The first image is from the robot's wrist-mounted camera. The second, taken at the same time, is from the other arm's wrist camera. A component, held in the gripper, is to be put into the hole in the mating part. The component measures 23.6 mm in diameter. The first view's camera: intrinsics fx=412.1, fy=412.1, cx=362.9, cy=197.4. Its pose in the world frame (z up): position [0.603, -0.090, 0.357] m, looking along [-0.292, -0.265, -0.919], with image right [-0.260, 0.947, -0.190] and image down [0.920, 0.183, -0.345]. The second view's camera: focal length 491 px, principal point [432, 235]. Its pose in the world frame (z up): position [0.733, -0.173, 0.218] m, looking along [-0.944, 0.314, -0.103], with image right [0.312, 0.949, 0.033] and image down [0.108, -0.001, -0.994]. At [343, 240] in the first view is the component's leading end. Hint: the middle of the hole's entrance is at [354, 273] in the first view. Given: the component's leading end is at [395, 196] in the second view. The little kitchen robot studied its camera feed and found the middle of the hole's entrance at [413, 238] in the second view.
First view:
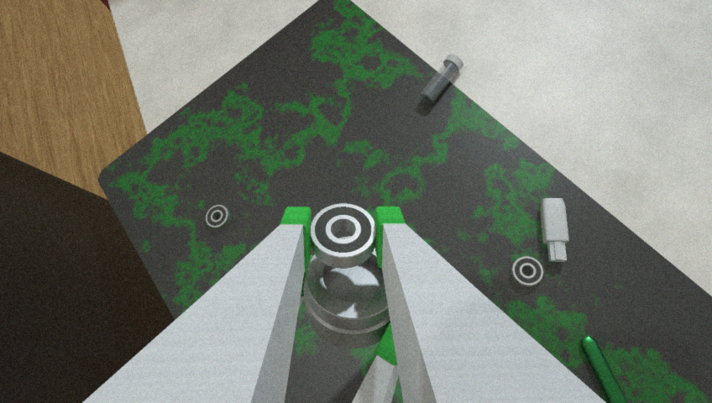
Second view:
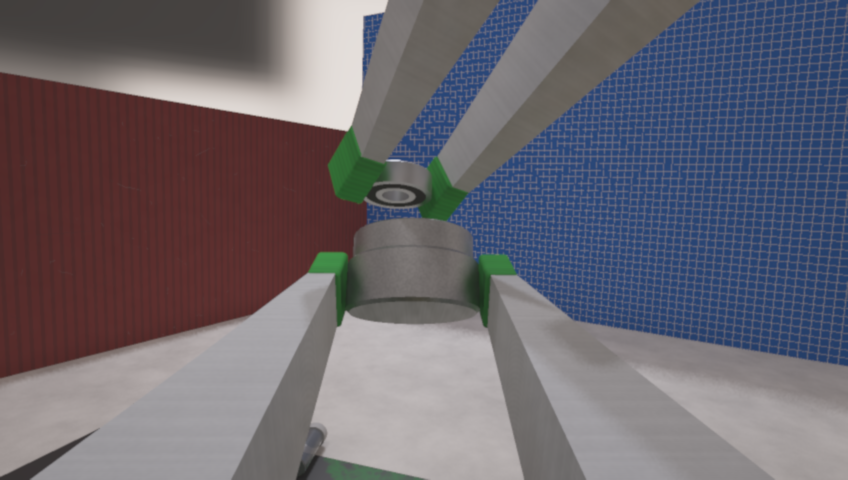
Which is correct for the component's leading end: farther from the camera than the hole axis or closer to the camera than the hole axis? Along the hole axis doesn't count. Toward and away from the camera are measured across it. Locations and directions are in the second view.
Farther

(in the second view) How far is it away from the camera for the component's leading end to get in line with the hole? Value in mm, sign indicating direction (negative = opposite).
-2

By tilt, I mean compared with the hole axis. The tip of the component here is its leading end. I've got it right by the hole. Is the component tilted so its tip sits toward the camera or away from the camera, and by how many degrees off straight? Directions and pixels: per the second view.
Tip away from the camera, 1.7°

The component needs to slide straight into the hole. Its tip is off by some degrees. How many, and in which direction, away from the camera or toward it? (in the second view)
1.7 degrees, away from the camera.

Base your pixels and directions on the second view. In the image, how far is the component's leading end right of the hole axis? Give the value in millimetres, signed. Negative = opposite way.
-6

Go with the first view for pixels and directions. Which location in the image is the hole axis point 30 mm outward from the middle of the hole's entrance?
[355, 225]

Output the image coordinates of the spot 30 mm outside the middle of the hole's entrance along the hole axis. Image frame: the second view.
[414, 154]

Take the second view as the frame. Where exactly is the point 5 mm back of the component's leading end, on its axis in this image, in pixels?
[396, 182]

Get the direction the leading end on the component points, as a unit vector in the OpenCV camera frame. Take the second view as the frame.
[-0.02, 0.95, -0.30]

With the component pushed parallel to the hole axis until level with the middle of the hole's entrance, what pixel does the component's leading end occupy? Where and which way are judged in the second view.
[394, 239]

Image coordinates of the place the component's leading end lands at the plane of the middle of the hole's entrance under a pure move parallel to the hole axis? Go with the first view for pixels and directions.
[343, 263]
